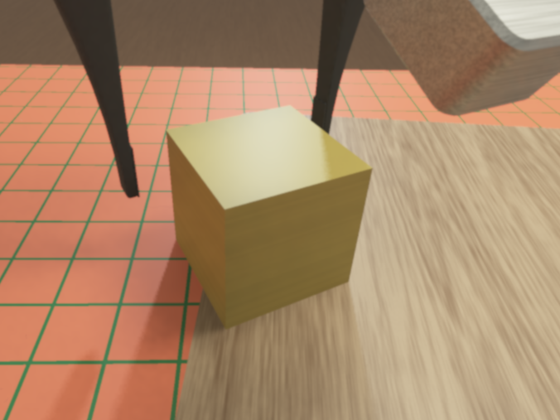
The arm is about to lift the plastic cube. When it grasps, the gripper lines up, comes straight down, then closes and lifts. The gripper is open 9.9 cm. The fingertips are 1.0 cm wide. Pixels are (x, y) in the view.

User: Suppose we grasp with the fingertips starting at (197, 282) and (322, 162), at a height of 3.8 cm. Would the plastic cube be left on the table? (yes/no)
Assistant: no
